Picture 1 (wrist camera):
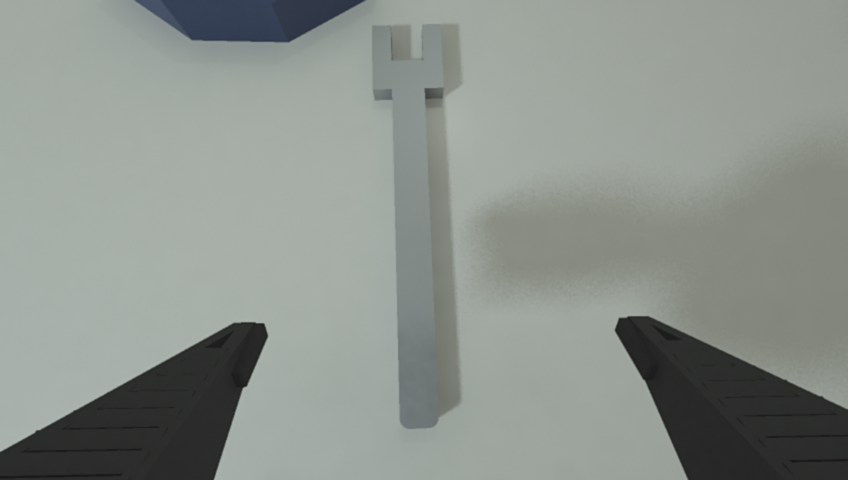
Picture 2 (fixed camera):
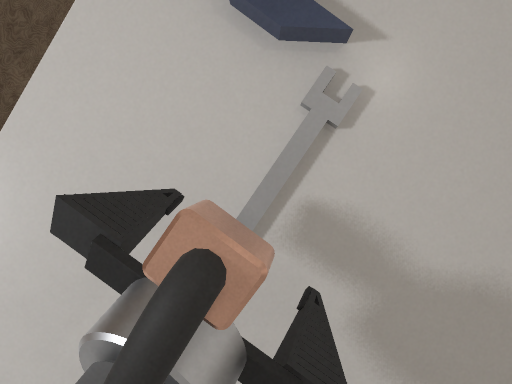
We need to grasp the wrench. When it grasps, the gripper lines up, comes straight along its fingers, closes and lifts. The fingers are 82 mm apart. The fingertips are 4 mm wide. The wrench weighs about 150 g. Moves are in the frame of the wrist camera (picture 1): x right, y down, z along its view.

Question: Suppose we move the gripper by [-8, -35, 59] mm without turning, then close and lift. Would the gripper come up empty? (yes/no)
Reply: yes

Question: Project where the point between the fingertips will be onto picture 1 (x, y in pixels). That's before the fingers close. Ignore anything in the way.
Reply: [413, 200]
